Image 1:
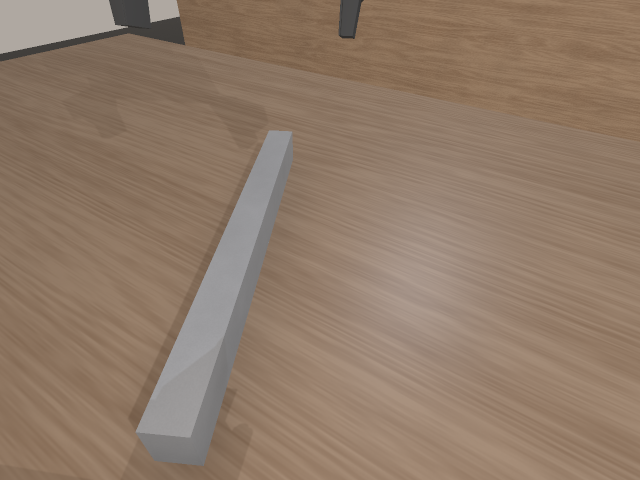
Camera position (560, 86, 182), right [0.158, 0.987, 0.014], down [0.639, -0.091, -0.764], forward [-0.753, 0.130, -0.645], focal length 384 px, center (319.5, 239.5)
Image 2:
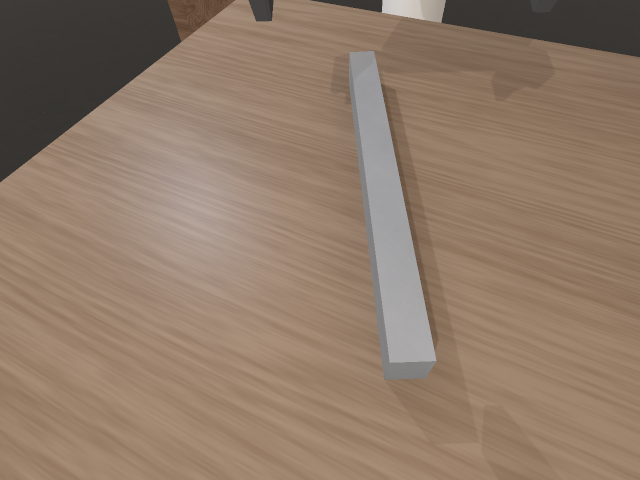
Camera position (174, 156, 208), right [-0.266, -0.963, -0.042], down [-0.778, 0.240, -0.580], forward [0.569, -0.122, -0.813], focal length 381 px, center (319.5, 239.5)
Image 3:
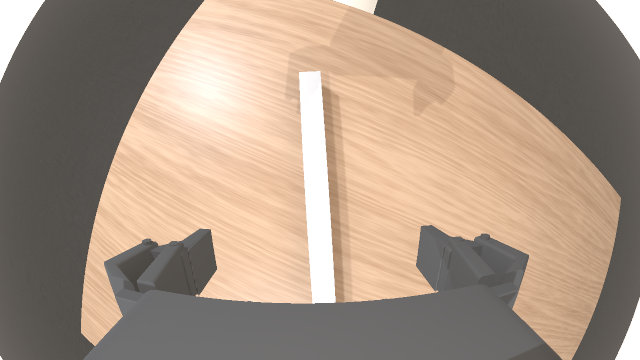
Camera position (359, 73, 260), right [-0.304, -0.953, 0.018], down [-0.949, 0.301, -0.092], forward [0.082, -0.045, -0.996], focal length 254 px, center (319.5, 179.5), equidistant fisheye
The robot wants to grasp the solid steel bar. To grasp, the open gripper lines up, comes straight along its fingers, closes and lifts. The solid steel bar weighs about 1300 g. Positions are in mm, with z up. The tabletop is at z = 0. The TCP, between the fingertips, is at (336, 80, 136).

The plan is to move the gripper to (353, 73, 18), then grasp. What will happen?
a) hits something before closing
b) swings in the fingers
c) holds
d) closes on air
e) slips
c

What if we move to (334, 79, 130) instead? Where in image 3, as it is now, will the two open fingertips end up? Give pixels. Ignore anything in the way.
(220, 251) and (416, 247)

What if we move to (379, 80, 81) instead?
(226, 180) and (371, 178)

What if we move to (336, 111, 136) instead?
(168, 261) and (362, 267)

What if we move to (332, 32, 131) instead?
(302, 231) and (482, 221)
